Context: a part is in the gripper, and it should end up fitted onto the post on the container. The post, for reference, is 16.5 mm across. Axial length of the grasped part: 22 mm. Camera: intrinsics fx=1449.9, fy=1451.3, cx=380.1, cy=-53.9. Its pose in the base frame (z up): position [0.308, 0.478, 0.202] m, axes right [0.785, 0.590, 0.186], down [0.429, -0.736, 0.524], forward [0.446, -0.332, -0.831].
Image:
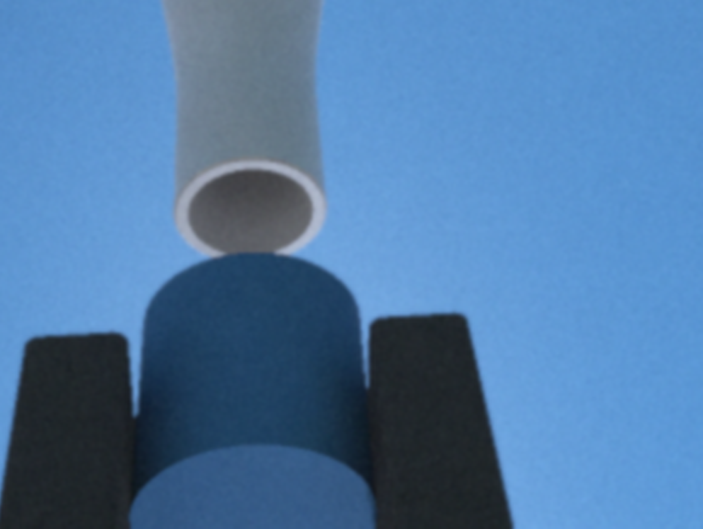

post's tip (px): (250, 213)
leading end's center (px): (252, 324)
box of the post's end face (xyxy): [174, 158, 326, 265]
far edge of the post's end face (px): (252, 265)
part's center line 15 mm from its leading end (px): (253, 454)
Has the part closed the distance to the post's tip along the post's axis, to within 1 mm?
no
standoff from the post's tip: 15 mm
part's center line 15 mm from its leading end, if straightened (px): (256, 456)
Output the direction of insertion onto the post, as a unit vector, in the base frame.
[0.03, 0.11, -0.99]
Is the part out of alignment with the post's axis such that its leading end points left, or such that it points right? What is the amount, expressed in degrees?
1° right
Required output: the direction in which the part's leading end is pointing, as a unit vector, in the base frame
[0.05, 0.11, -0.99]
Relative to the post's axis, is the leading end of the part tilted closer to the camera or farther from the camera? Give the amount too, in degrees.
1° farther
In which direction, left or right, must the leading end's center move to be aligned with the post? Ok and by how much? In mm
0 mm
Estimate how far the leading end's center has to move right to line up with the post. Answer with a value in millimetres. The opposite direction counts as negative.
0
